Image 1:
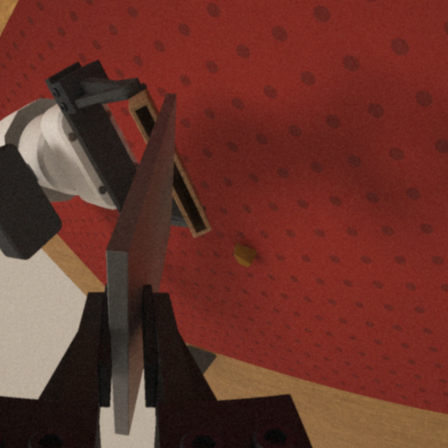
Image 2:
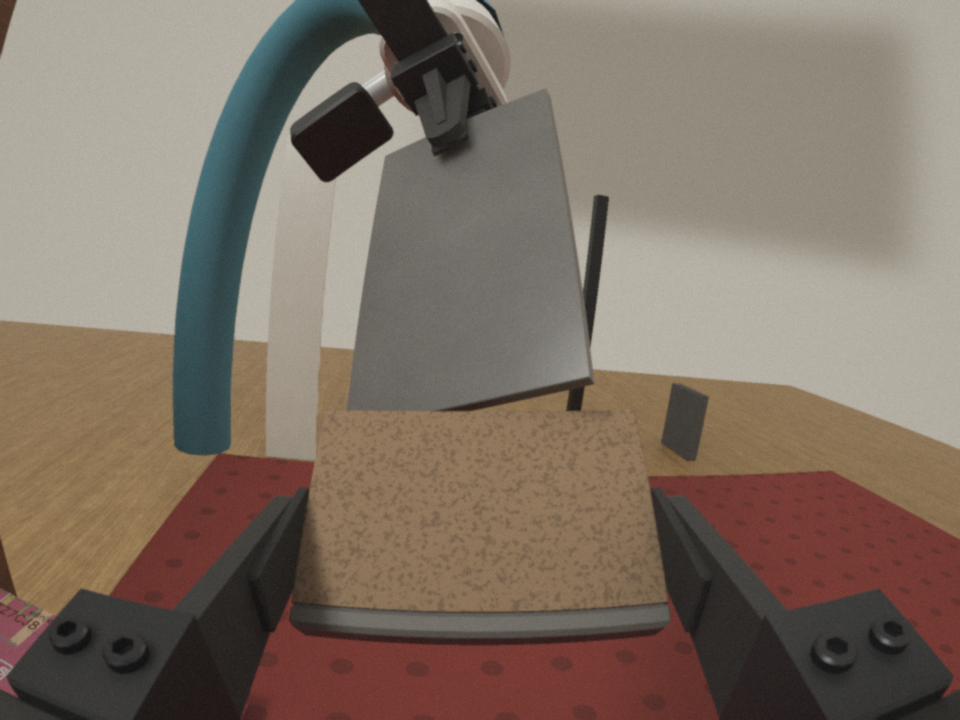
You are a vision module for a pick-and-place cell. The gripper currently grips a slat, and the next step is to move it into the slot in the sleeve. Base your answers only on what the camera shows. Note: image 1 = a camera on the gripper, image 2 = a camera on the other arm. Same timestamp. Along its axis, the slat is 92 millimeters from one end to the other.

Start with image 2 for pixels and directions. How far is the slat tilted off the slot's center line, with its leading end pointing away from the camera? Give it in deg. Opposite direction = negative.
12

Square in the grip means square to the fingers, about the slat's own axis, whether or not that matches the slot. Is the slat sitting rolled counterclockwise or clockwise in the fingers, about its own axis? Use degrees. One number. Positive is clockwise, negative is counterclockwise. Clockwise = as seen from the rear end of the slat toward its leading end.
0

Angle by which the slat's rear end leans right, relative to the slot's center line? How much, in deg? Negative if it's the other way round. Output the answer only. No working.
-1

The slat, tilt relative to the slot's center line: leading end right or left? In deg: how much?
Right, 1 degree

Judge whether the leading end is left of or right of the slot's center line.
Left

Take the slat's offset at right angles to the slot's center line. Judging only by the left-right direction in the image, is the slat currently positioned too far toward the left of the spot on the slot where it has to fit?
Yes

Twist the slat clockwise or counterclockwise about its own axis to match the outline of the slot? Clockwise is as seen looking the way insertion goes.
Counterclockwise

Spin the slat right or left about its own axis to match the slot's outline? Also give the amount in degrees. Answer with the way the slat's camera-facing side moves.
Right, 27 degrees
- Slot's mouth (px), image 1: (173, 173)
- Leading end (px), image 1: (169, 165)
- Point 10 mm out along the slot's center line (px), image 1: (176, 183)
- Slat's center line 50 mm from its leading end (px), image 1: (150, 243)
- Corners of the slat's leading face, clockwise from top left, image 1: (166, 93), (176, 93), (170, 228), (162, 227)
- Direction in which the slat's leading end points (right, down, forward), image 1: [0.18, -0.45, 0.87]
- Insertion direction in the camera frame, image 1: [0.00, -0.38, 0.93]
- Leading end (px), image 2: (457, 410)
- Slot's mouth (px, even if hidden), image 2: (480, 422)
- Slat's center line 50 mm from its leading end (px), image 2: (460, 223)
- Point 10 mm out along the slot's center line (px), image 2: (480, 381)
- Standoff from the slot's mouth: 3 mm
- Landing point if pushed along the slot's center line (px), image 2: (456, 422)
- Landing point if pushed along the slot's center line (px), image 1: (168, 163)

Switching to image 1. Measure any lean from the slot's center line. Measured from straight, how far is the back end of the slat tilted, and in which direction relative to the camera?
2°, away from the camera

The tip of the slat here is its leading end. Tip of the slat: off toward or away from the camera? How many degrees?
Toward, 2°
